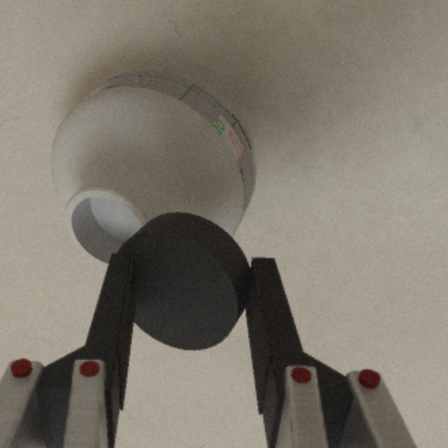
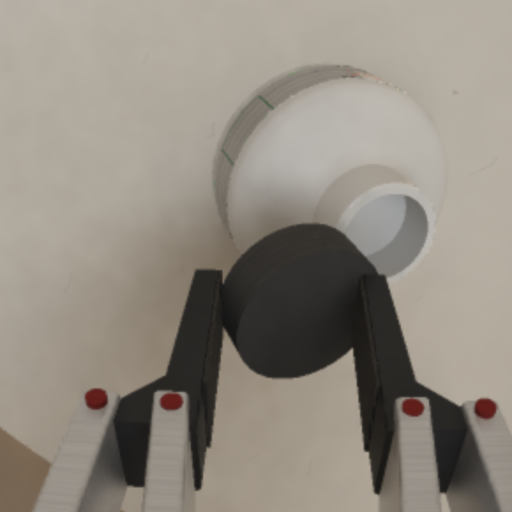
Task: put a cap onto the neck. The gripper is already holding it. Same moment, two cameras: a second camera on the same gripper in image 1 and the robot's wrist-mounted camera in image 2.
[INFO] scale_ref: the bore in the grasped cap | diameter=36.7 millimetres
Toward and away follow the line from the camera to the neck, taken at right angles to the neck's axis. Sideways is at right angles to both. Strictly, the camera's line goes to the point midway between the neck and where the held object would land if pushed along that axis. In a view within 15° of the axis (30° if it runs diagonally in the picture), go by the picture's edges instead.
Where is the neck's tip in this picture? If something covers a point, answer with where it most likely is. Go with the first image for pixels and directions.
(108,232)
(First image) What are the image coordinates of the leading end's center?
(190,271)
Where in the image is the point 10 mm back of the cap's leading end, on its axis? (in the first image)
(176,287)
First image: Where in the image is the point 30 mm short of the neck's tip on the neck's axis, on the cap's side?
(67,284)
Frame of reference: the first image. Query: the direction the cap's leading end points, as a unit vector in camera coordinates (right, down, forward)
[0.43, -0.45, 0.78]
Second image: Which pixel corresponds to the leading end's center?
(290,288)
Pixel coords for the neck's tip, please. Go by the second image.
(386,238)
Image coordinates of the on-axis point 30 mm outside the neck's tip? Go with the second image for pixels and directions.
(435,288)
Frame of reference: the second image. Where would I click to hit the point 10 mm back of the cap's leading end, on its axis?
(306,311)
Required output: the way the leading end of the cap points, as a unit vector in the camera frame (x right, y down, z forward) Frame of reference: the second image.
[-0.40, -0.55, 0.74]
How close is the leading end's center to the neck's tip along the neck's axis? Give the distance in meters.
0.0140 m
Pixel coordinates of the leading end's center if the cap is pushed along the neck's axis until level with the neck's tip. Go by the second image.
(274,263)
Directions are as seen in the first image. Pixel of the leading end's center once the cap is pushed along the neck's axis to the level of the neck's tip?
(203,246)
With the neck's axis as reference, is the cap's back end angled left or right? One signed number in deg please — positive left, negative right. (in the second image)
-1.4
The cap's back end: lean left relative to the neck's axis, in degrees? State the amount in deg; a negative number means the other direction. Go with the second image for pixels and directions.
-1.4
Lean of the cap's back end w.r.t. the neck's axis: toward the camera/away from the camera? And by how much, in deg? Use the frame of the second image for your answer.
Away, 8.4°
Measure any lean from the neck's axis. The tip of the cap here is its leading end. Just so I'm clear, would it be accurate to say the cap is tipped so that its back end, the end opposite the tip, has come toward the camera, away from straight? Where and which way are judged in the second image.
No
